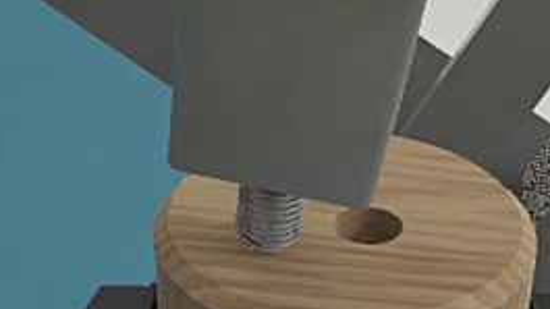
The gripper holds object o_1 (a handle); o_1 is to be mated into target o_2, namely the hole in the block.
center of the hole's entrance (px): (368, 225)
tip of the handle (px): (268, 226)
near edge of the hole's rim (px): (369, 244)
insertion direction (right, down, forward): [-0.03, 0.91, 0.42]
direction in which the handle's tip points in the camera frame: [-0.16, 0.69, 0.71]
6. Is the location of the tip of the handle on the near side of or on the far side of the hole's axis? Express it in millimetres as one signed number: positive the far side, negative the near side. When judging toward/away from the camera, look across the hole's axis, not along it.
-3.9
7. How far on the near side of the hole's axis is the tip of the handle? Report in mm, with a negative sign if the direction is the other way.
3.9
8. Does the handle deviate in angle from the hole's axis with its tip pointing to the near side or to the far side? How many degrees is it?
far side, 20.7°
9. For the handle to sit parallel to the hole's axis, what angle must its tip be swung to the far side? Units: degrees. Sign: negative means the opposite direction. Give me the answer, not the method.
-20.7
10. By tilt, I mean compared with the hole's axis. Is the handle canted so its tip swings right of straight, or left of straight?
Left
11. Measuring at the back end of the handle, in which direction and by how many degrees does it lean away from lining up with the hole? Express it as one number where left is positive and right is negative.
-7.2°
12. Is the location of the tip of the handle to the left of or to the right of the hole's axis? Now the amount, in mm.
left, 11.9 mm
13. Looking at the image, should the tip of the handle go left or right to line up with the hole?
right
